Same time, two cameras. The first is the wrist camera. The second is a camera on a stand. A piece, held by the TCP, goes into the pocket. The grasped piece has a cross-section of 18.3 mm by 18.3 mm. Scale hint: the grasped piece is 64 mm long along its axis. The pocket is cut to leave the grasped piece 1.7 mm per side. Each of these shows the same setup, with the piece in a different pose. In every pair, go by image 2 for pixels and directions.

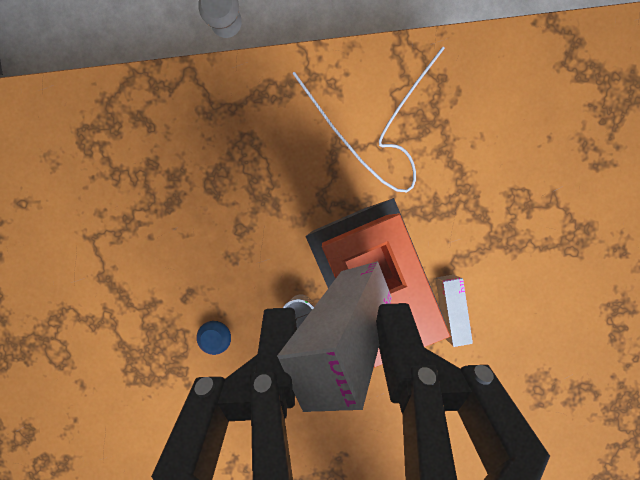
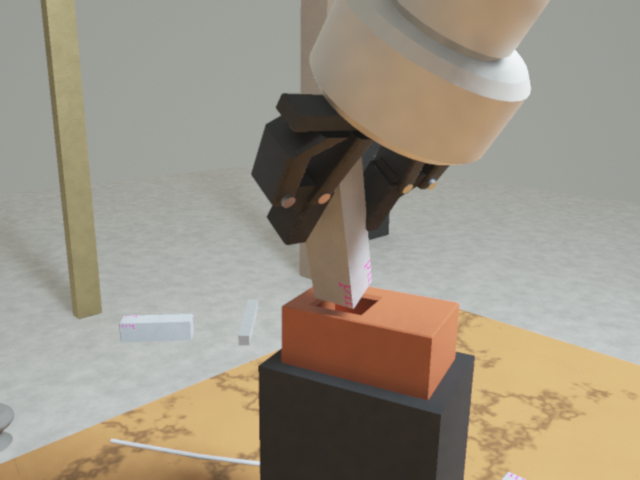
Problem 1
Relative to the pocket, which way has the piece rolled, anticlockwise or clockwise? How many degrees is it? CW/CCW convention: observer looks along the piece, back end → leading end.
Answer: 2° clockwise
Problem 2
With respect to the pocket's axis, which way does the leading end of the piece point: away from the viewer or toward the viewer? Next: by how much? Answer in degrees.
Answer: 23° away
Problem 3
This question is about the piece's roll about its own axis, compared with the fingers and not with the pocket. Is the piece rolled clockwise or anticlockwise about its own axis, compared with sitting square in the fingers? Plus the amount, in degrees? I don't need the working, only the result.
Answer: 22° anticlockwise
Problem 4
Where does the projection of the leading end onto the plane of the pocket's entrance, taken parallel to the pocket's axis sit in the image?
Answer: (343, 305)

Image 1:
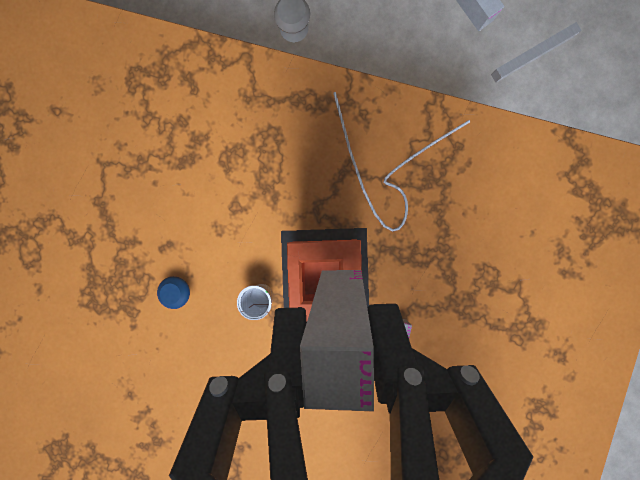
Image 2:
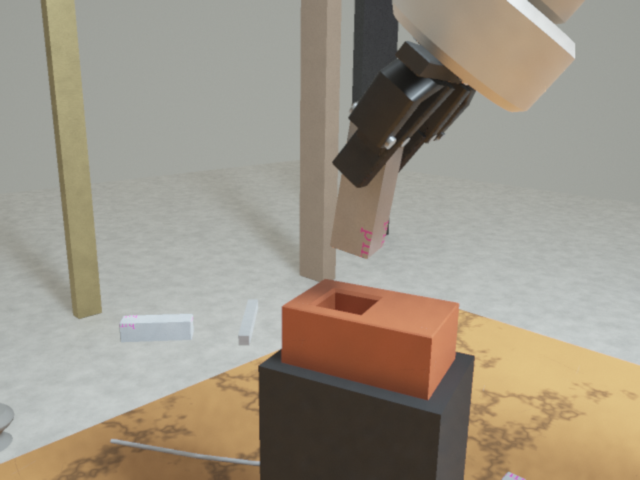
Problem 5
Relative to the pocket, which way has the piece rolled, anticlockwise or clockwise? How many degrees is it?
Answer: 0°
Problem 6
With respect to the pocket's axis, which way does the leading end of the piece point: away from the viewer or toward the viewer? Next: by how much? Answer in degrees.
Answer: 9° away
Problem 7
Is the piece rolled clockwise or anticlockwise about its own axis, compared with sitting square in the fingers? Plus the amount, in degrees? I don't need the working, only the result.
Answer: 1° anticlockwise
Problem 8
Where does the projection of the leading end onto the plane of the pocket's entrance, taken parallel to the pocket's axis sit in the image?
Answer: (355, 293)

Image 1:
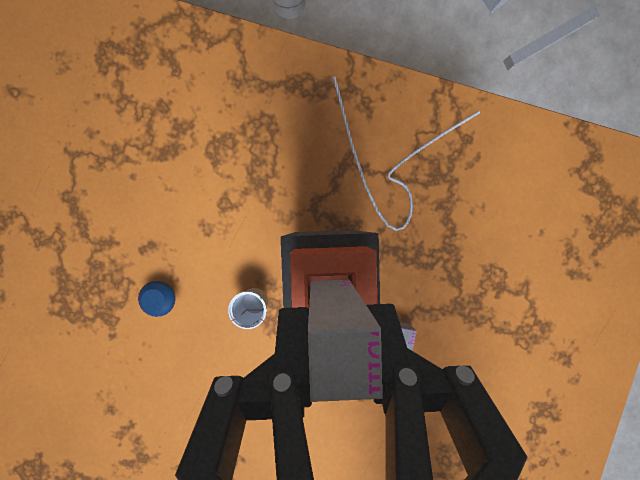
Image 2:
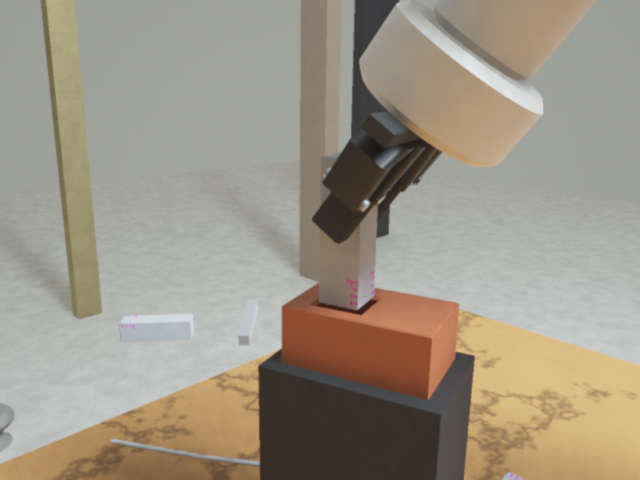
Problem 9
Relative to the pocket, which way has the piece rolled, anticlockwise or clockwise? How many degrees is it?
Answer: 0°
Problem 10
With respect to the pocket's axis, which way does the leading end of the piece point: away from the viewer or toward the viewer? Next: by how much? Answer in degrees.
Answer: 0°
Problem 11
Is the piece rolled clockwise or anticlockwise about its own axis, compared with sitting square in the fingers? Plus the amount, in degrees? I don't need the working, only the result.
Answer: 0°
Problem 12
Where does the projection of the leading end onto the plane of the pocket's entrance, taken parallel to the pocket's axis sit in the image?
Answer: (346, 300)

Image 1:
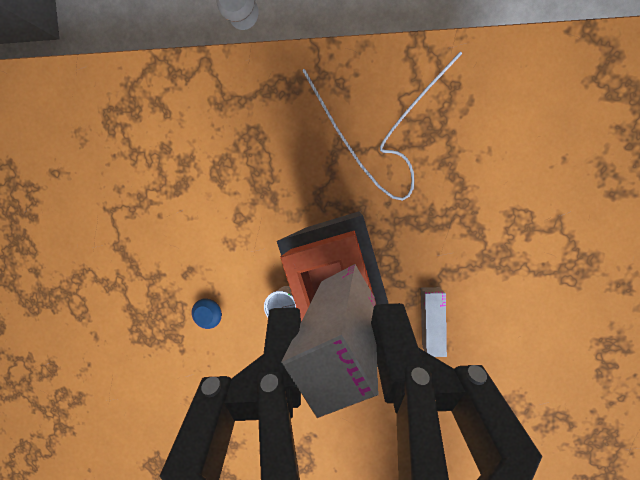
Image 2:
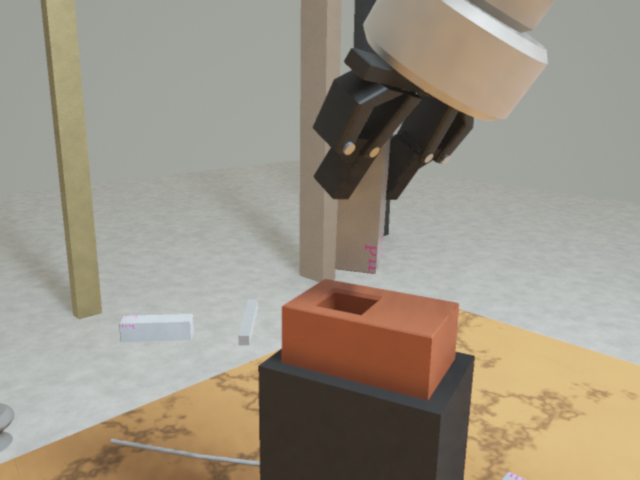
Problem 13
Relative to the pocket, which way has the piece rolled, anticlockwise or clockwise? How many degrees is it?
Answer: 13° anticlockwise
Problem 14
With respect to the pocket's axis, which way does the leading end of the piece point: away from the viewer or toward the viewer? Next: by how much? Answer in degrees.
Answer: 5° away
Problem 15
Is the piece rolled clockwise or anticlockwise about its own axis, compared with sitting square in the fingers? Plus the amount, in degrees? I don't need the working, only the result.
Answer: 29° anticlockwise
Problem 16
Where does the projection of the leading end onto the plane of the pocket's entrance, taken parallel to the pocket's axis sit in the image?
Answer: (358, 292)
